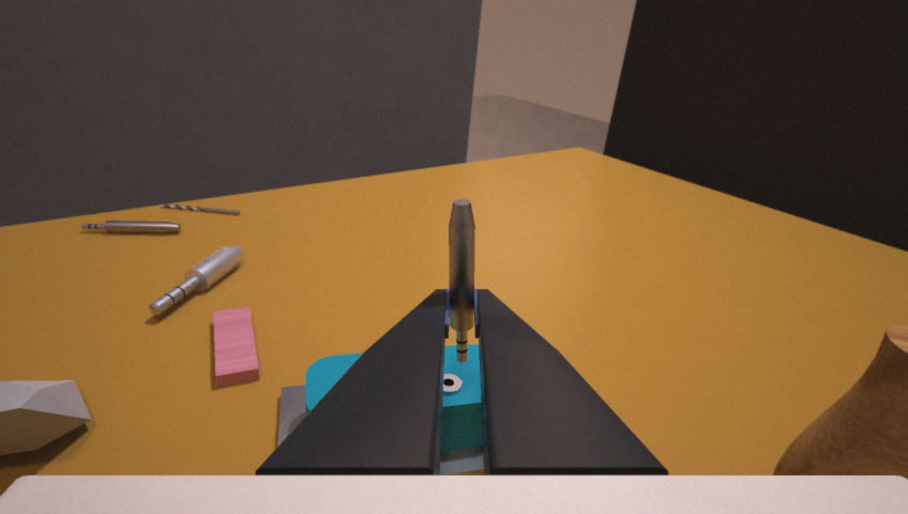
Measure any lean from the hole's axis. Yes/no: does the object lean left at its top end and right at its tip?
yes
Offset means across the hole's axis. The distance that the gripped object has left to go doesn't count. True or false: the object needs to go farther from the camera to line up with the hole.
True
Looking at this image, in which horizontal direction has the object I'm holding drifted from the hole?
To the right.
